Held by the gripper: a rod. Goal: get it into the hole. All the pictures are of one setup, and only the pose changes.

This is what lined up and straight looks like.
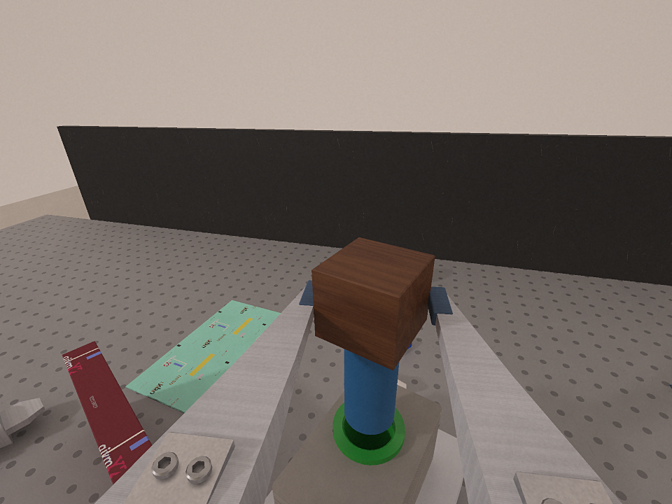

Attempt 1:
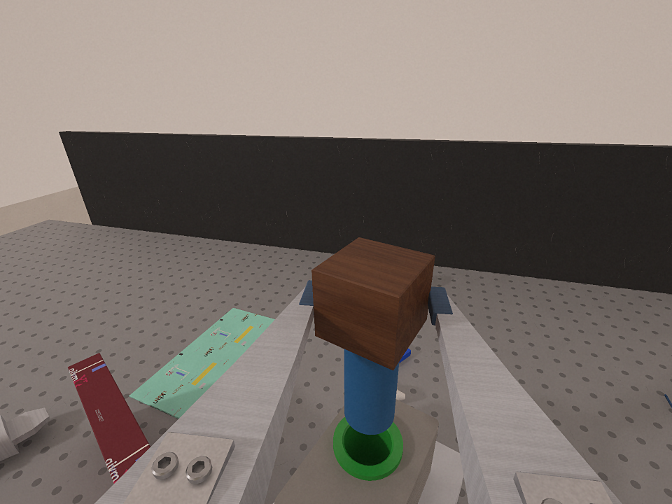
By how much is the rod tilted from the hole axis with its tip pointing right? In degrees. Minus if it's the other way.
0
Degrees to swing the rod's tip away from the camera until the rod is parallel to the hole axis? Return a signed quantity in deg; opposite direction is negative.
0
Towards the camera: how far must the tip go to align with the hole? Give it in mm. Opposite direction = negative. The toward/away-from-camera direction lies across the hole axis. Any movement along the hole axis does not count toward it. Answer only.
+0.2
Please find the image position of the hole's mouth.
x=367, y=440
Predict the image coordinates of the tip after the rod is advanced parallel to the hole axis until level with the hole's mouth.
x=368, y=439

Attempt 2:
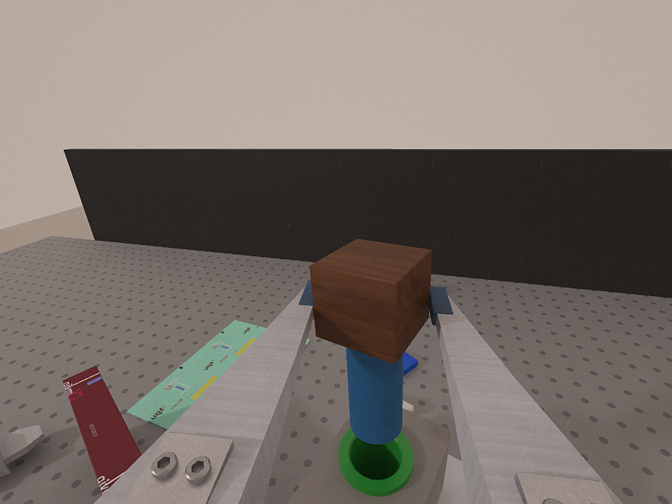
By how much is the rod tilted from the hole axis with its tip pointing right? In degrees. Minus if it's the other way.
+2
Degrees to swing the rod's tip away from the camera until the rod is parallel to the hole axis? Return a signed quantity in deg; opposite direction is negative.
+3
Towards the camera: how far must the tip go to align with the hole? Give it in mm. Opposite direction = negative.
+2.4
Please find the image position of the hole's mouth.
x=375, y=452
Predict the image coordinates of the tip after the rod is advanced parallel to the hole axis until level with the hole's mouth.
x=375, y=448

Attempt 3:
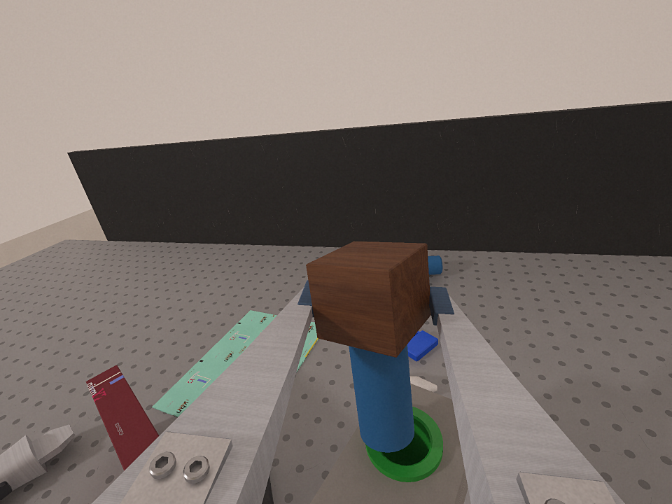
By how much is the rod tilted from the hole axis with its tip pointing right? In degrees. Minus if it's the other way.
+2
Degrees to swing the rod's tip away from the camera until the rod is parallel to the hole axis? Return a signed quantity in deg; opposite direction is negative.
+12
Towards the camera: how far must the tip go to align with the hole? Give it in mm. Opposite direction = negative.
-4.4
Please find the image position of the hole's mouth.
x=403, y=437
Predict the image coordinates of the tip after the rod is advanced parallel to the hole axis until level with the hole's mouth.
x=388, y=445
